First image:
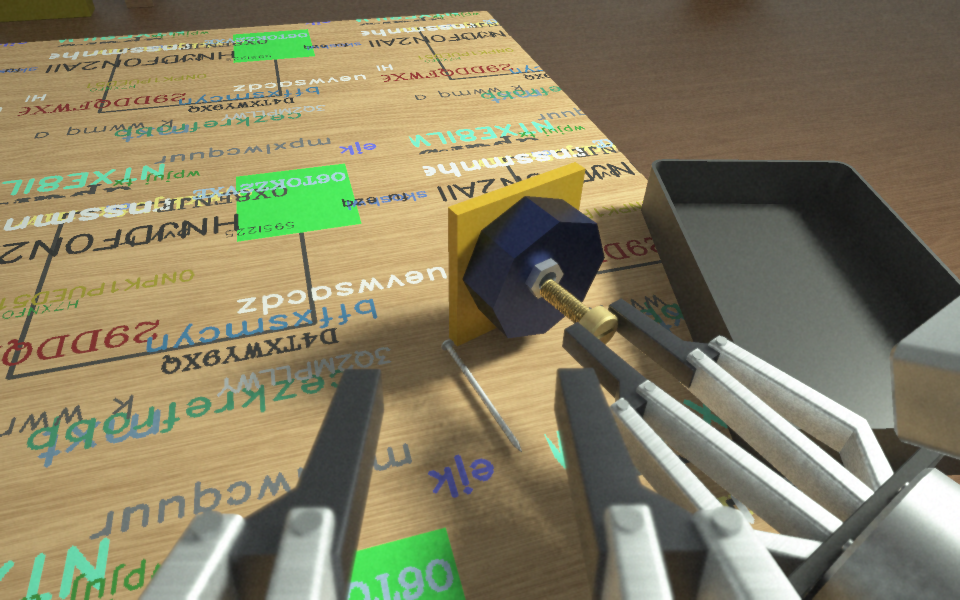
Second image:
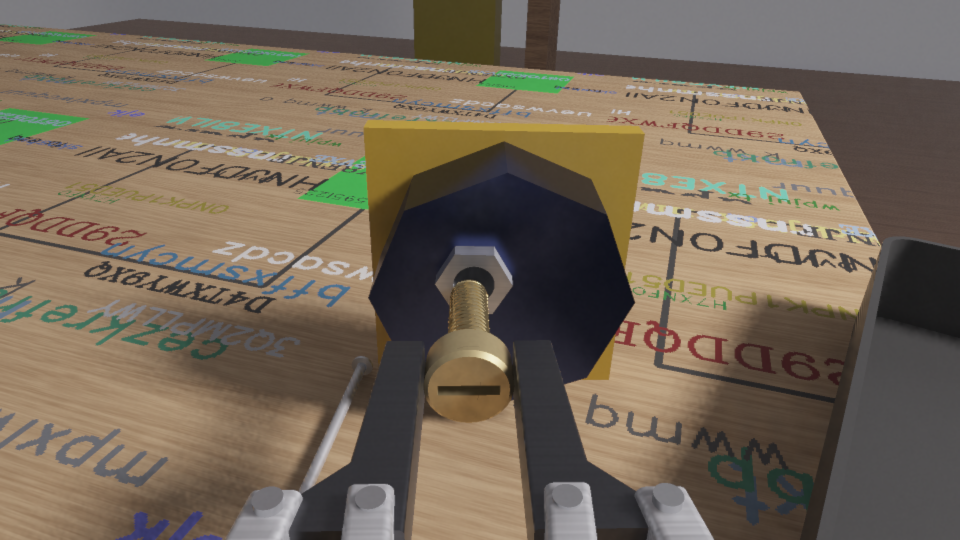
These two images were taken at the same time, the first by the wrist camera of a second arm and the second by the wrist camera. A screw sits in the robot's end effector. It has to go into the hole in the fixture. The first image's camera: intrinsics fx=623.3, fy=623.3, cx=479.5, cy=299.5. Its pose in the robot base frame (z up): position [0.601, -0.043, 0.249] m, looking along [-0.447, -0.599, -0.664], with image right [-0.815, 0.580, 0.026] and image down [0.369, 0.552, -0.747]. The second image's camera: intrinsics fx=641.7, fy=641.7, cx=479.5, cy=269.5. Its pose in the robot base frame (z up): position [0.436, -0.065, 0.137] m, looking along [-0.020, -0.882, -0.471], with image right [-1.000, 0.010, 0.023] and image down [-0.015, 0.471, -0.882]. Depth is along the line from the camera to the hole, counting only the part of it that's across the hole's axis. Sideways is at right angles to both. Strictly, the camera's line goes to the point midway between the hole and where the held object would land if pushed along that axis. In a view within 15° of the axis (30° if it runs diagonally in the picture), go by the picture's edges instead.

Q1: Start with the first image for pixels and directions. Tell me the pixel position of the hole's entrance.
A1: (547, 281)
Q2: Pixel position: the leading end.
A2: (546, 287)
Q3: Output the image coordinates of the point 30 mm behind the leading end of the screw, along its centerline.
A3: (589, 322)
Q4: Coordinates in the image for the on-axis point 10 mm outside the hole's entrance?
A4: (560, 292)
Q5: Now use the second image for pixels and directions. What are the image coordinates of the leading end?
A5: (468, 295)
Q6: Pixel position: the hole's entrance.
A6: (473, 285)
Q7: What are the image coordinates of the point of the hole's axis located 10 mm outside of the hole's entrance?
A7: (473, 304)
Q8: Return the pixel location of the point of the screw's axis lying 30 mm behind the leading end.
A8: (468, 363)
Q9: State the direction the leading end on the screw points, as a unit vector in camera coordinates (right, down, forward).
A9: [-0.02, -0.46, 0.89]
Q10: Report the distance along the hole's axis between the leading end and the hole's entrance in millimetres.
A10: 1.3 mm
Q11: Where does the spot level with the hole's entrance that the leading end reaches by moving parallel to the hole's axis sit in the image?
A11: (468, 293)
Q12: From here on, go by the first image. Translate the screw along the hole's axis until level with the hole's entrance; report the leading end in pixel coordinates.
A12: (545, 286)
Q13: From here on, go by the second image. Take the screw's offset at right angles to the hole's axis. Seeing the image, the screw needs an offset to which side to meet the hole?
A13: The right
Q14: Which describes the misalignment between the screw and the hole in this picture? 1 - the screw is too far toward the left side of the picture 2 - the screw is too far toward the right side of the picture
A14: 1
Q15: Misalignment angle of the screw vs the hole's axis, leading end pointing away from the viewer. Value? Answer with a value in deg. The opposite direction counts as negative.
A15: 1
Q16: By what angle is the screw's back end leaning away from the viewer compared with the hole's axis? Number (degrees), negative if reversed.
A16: -1
